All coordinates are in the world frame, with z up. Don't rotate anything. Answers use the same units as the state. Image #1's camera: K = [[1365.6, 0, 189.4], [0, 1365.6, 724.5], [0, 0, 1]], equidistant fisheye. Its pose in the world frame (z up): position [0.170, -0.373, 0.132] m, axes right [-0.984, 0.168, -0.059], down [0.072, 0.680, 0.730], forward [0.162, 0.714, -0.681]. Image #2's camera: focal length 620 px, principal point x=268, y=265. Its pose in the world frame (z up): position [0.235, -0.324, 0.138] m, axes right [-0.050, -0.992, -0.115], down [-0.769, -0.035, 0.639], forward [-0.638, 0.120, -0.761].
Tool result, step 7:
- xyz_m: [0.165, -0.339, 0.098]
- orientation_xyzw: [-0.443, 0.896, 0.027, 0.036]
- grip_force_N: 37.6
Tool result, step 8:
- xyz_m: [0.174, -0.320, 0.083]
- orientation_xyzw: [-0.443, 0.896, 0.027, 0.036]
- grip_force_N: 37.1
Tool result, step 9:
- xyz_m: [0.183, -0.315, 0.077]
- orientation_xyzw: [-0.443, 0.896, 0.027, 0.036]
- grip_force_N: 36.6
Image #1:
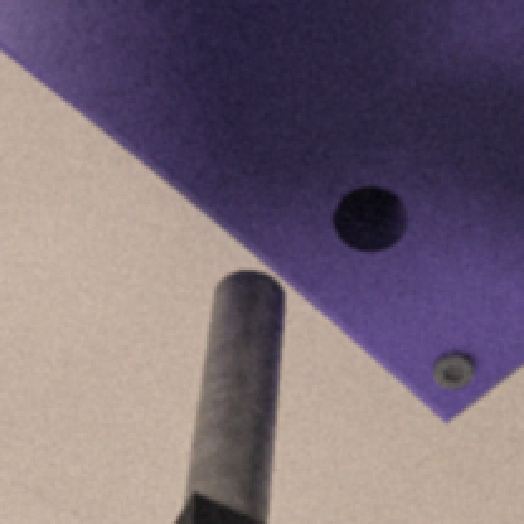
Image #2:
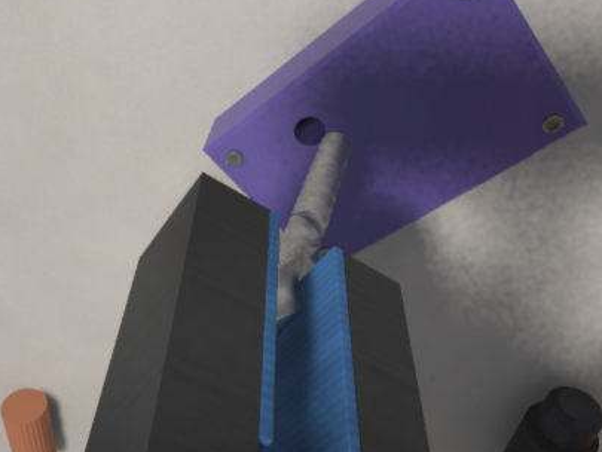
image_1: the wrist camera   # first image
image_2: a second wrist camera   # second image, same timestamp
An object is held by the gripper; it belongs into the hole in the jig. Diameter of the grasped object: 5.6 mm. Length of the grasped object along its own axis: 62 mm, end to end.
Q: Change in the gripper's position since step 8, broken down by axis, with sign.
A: [0.009, 0.005, -0.006]

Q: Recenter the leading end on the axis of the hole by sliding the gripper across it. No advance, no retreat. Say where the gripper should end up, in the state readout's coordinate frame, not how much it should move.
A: [0.173, -0.309, 0.077]

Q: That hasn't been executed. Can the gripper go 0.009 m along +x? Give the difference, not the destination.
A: [0.009, 0.000, 0.000]
